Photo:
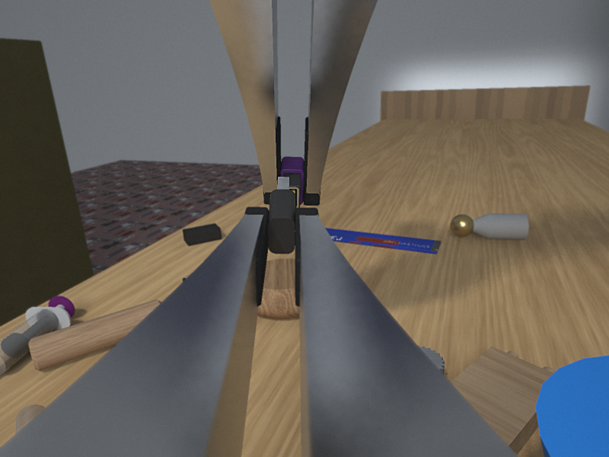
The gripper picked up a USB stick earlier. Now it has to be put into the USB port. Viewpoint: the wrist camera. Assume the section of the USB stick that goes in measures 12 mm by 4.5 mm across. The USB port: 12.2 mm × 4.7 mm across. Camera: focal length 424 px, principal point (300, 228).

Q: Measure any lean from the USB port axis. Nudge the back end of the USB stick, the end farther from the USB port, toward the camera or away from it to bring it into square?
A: Toward the camera
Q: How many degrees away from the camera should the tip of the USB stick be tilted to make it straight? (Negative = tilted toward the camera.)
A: 2.7°
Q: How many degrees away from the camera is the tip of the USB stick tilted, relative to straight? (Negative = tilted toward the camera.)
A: -2.7°
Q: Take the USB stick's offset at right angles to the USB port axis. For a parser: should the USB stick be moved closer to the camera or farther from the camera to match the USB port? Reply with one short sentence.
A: It should be moved farther from the camera.
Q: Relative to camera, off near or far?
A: Near
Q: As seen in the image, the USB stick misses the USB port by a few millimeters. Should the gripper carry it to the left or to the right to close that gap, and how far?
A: To the right, 3.4 mm
